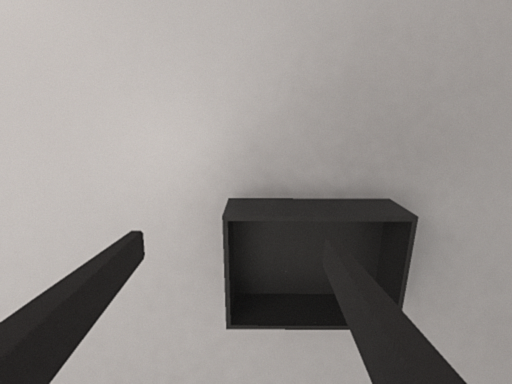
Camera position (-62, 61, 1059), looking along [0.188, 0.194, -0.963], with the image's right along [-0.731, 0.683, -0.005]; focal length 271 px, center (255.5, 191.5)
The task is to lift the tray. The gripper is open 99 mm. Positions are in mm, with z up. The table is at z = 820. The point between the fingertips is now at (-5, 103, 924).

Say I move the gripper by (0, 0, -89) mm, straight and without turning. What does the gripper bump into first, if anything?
The tray

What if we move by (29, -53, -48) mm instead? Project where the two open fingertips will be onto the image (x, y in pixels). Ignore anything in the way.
(86, 188) and (227, 194)

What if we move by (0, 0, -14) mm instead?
(153, 233) and (318, 239)

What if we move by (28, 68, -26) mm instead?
(207, 315) and (346, 320)

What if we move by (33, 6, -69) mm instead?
(157, 235) and (277, 240)
